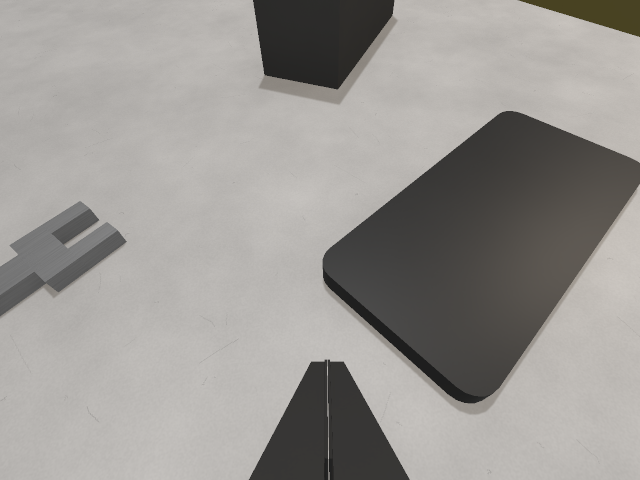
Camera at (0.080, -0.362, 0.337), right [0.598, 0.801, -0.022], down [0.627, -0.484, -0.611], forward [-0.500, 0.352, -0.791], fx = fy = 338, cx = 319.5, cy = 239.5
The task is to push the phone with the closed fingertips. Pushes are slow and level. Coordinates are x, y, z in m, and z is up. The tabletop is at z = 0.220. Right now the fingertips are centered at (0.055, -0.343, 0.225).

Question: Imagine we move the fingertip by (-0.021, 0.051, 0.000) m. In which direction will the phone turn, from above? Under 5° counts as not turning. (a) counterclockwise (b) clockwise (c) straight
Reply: b

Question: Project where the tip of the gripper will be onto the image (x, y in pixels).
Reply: (394, 253)
